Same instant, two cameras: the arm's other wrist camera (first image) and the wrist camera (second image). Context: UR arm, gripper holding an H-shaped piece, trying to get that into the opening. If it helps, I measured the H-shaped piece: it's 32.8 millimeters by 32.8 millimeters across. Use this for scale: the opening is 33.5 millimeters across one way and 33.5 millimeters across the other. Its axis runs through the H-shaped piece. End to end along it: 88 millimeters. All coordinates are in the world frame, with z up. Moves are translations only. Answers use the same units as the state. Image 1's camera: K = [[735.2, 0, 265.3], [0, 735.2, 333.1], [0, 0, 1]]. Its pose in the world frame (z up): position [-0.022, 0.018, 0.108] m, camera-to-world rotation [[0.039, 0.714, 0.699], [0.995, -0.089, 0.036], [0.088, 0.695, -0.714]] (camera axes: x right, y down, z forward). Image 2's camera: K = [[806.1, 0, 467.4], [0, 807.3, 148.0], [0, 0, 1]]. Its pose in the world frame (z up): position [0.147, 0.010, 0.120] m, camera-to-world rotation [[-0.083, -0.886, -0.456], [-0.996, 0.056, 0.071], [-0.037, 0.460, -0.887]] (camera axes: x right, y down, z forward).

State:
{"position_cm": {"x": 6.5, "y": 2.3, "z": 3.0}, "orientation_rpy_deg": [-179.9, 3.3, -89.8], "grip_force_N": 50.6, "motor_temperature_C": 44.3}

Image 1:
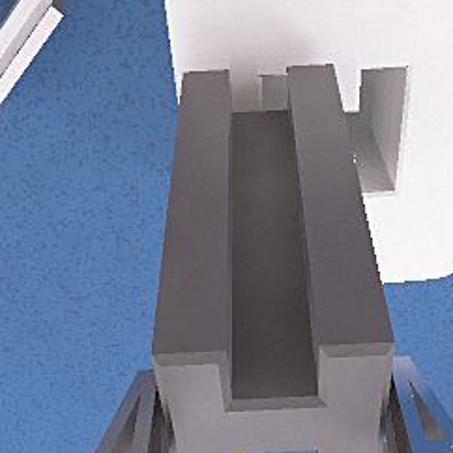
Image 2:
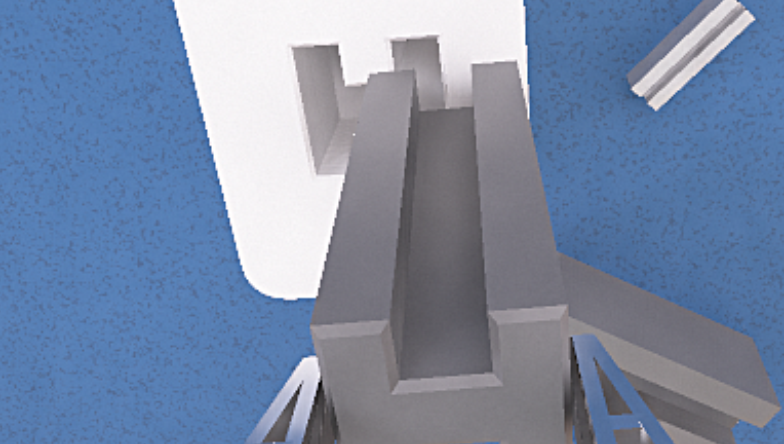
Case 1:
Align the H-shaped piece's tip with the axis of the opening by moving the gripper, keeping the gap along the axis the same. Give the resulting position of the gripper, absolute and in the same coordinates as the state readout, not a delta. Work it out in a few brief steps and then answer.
Now at {"x": 6.5, "y": 2.3, "z": 3.0}
Move by {"x": 0.5, "y": 1.8, "z": 0.0}
x: 6.5 + 0.5 = 7.0
y: 2.3 + 1.8 = 4.1
z: 3.0 + 0.0 = 3.0
So: {"x": 7.0, "y": 4.1, "z": 3.0}

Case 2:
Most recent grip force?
50.6 N

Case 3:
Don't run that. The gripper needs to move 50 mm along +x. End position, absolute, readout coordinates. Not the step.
{"x": 11.5, "y": 2.3, "z": 3.0}
